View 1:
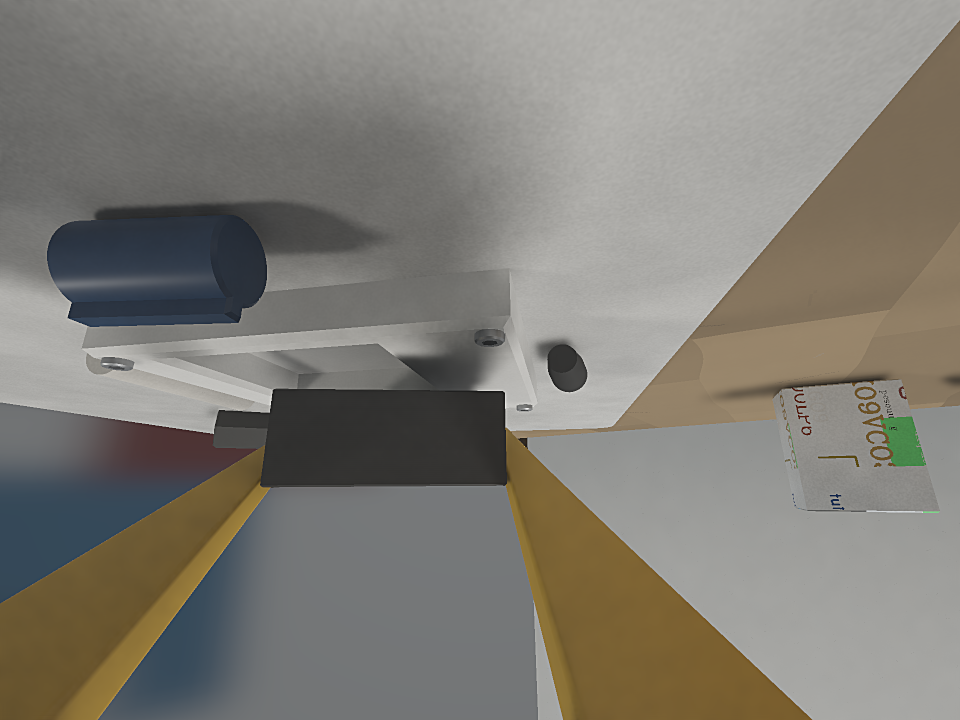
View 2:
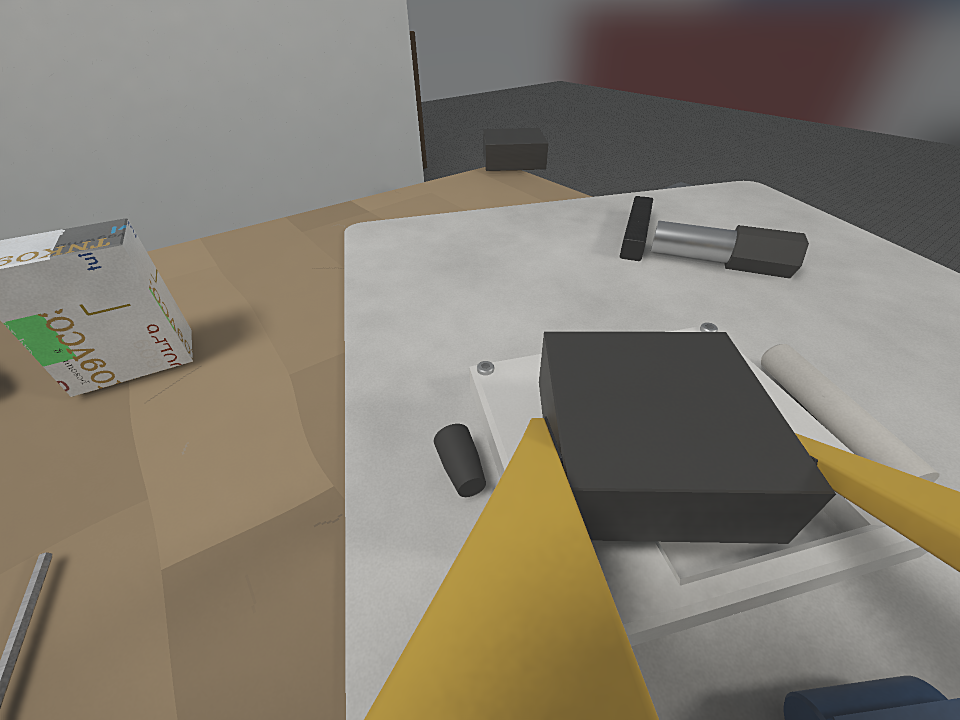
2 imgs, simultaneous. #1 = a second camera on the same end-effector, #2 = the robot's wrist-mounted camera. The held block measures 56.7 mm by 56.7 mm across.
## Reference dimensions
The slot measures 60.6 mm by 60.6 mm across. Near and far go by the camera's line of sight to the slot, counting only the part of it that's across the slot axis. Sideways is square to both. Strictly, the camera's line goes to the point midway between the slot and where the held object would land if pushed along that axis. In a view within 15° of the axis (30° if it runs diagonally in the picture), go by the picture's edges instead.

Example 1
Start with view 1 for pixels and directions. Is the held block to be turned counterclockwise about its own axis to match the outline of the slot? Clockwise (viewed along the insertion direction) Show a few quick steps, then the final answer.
Across its leading end, its midline runs from (308,408) to (492,409)
Matched to the slot, that would run from (318,412) to (492,405)
So it's rolled about 15° clockwise
=> yes
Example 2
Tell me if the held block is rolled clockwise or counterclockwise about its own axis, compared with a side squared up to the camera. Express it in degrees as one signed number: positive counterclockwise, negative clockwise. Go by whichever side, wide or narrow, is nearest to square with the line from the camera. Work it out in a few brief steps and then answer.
Across its leading end, its midline runs from (308,408) to (492,409)
Square to the camera, that would run from (306,406) to (491,411)
So it's rolled about 6° counterclockwise
=> 6
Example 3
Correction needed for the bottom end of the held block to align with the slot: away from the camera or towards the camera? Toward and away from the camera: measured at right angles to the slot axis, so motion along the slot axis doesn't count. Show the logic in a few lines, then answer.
View 1: leading end at (402,409), slot at (324,381)
View 2: leading end at (641,449), slot at (711,456)
Let g be the gap along the axis, d the offset away from view 1's camera, and s the offset to the right in view 1
s ≈ 24.2 mm
In view 1 it looks 7.0 mm out along the axis: 0.97 g + 0.22 d - 0.02 s = 7.0
In view 2 it looks -16.6 mm across the axis (right is positive): -0.48 d - 0.88 s = -16.6
Solving: g = 9.9 mm, d = -9.8 mm
=> away
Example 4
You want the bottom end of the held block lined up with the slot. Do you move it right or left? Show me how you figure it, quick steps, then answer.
Leading end at (402,409), slot at (324,381)
Gap along the axis ≈ 9.9 mm
Pushed straight in, it lands at (403,378)
Its miss has a component of 78.2 px right
Scale that way ≈ 3.23 px/mm
Offset = 78.2 / 3.23 = 24.2 mm
=> left
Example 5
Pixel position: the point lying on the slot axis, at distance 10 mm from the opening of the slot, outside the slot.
(321,411)
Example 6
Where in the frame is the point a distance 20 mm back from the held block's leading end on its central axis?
(399,475)
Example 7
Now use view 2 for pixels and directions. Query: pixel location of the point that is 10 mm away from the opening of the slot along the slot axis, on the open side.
(722,437)
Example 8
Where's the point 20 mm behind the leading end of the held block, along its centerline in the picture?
(658,403)
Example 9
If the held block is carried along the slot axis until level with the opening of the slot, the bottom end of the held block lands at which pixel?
(634,469)
